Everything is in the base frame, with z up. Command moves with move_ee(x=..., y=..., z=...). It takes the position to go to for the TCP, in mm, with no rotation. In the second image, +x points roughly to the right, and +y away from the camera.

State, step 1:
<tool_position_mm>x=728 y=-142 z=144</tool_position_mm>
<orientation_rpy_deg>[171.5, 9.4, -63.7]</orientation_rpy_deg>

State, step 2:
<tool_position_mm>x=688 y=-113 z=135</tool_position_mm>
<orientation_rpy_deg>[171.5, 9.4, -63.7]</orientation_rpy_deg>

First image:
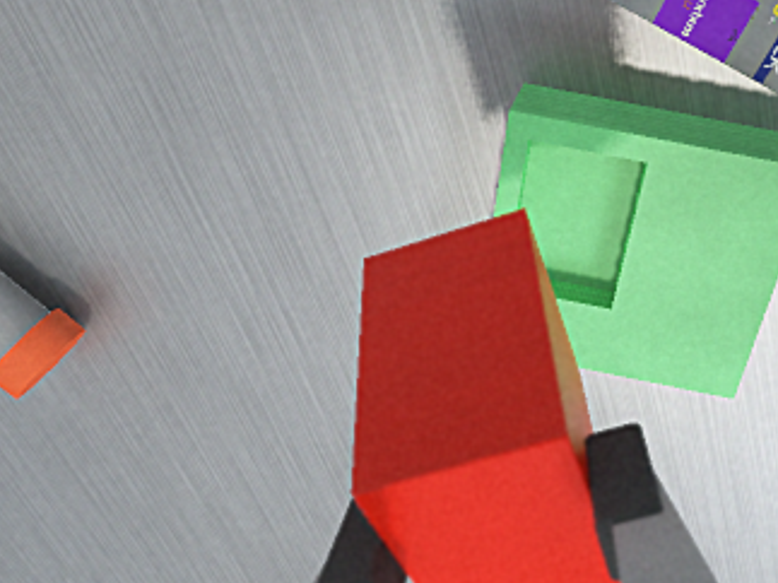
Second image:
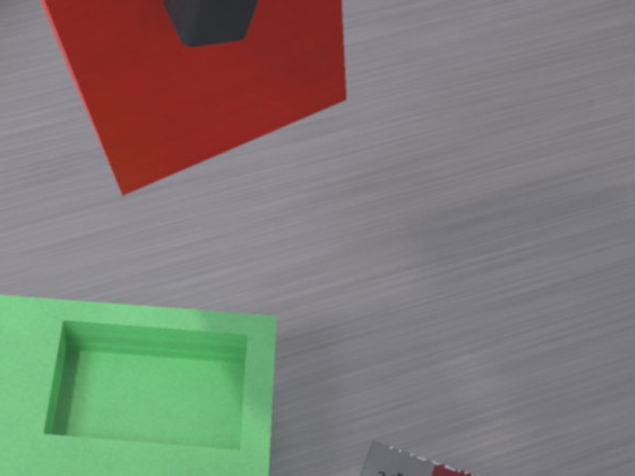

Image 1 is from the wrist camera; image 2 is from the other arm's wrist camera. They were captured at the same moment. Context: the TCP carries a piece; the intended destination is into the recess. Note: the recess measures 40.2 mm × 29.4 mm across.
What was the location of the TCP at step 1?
x=728 y=-142 z=144
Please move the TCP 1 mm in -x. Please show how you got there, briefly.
Now at x=688 y=-113 z=135
Move by x=-1 y=0 z=0
x: 688 - 1 = 687
y: -113 + 0 = -113
z: 135 + 0 = 135
Final answer: move_ee(x=687, y=-113, z=135)
